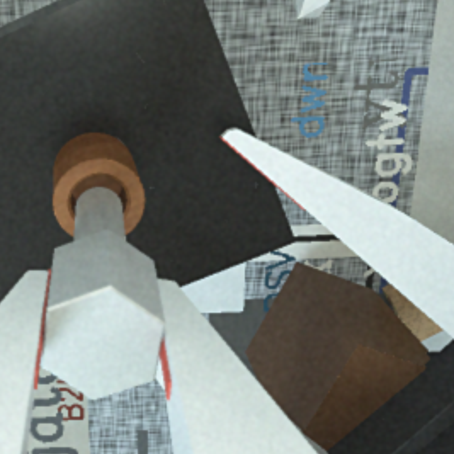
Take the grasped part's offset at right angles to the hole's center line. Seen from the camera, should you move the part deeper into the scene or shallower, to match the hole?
Shallower
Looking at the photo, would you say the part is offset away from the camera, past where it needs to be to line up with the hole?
Yes
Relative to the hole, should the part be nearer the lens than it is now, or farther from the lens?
Nearer
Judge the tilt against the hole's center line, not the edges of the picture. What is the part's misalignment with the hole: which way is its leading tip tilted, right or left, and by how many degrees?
Right, 3.3 degrees
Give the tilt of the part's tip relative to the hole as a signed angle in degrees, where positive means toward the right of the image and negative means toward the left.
+3.3°
